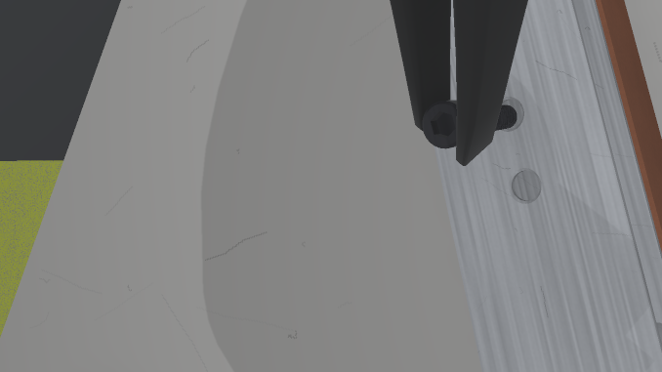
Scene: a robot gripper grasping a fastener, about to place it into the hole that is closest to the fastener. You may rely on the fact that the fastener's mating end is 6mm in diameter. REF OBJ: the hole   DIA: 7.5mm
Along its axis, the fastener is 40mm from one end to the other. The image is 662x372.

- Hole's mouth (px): (507, 114)
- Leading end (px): (506, 116)
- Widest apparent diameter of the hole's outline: 30 px
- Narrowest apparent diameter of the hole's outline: 27 px
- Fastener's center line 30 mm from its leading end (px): (461, 122)
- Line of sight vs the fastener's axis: 18 deg
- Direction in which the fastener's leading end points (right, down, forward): [0.38, -0.05, 0.92]
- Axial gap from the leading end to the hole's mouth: 2.6 mm
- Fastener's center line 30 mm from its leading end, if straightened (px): (448, 108)
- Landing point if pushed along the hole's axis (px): (510, 117)
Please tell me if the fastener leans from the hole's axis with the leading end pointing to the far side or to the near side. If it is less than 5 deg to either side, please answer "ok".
Far side
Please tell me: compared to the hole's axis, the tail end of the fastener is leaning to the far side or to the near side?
Near side
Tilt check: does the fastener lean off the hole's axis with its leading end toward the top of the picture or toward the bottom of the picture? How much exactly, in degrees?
Up, 5 deg
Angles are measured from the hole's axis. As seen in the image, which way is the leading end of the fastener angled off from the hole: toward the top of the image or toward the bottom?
top
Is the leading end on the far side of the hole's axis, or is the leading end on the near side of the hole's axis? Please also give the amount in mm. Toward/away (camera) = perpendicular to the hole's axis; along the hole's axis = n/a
Near side, 0.8 mm
